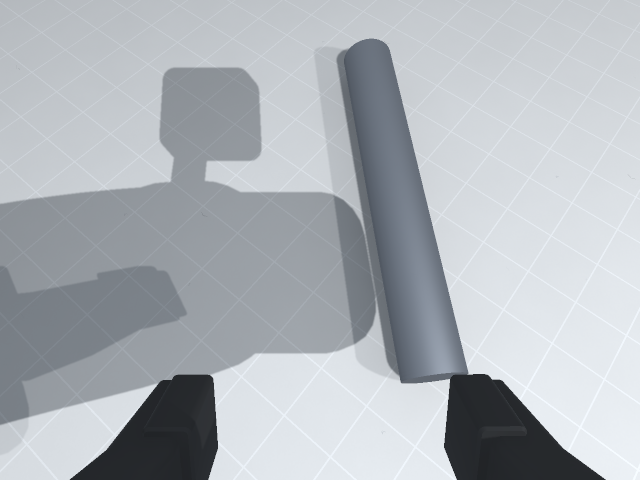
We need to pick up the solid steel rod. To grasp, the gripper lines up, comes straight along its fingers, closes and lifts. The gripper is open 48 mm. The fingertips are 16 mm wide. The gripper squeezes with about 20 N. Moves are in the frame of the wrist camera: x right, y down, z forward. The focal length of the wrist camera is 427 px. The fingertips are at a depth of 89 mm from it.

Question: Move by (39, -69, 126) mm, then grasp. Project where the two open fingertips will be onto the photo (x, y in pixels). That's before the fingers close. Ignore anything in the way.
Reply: (355, 175) and (450, 175)

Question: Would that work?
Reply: Yes.
